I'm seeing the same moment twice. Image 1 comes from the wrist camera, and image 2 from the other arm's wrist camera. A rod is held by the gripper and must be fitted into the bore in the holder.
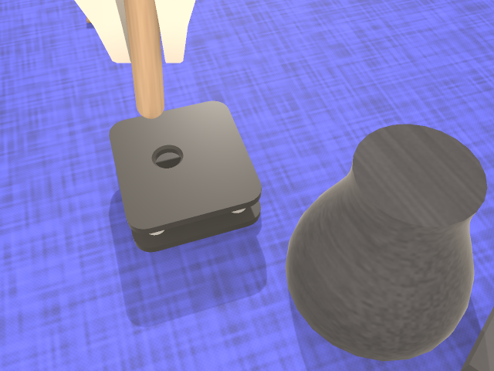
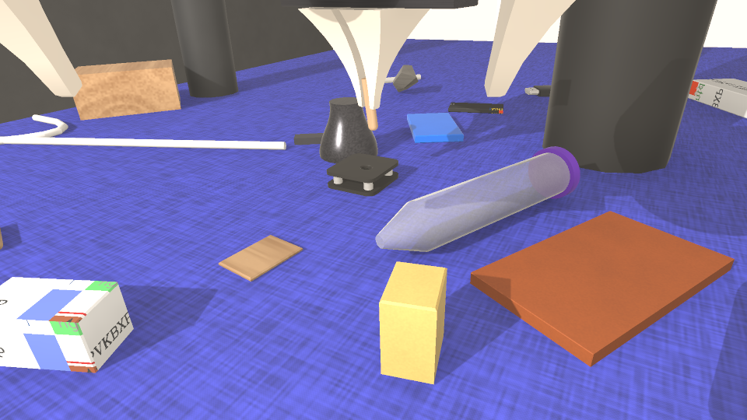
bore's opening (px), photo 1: (167, 156)
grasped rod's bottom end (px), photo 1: (151, 115)
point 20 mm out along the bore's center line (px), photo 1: (154, 92)
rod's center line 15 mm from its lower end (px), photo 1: (145, 48)
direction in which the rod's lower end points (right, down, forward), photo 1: [-0.08, 0.66, 0.74]
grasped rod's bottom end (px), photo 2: (373, 130)
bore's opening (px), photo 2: (366, 167)
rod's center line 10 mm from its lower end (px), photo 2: (371, 112)
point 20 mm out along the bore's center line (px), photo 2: (365, 132)
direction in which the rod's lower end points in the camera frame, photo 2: [0.14, 0.89, 0.44]
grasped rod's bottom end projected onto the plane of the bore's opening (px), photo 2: (374, 164)
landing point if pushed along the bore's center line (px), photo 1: (164, 177)
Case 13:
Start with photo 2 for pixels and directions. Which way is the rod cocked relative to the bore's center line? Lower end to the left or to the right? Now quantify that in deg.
6° right
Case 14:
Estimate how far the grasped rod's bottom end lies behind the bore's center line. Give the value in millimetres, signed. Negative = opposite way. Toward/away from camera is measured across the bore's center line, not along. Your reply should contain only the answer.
4.1
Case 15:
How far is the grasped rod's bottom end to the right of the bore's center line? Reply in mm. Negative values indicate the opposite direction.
4.6
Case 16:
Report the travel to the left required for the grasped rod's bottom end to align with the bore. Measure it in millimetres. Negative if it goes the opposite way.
4.6
